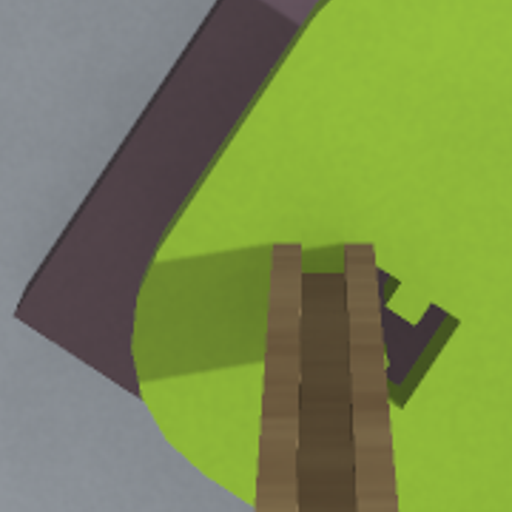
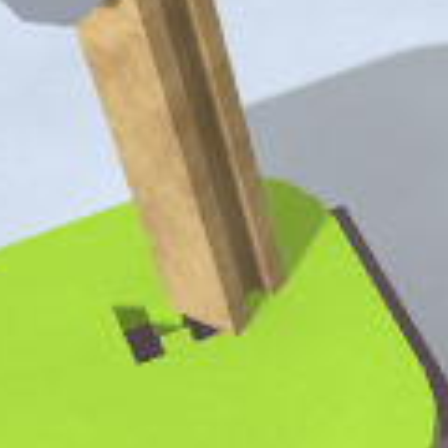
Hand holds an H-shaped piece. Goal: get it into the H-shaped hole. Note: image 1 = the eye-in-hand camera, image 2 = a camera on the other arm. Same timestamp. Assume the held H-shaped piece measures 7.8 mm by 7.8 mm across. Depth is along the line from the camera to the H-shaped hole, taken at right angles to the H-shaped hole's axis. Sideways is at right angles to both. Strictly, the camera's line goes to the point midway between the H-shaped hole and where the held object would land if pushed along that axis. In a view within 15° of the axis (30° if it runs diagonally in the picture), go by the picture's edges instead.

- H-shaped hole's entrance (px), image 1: (386, 336)
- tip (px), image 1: (323, 293)
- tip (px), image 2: (228, 294)
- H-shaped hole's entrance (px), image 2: (167, 318)
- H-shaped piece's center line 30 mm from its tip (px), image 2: (155, 48)
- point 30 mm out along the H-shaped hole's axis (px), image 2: (83, 73)
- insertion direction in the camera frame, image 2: [0.04, 0.67, 0.74]
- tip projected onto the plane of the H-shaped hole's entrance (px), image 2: (228, 295)
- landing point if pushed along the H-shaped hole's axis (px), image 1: (323, 292)
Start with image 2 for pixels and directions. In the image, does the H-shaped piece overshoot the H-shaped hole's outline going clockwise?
No.
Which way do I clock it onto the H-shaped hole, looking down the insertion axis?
Clockwise
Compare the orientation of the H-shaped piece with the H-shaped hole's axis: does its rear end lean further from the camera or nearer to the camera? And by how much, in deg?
0°
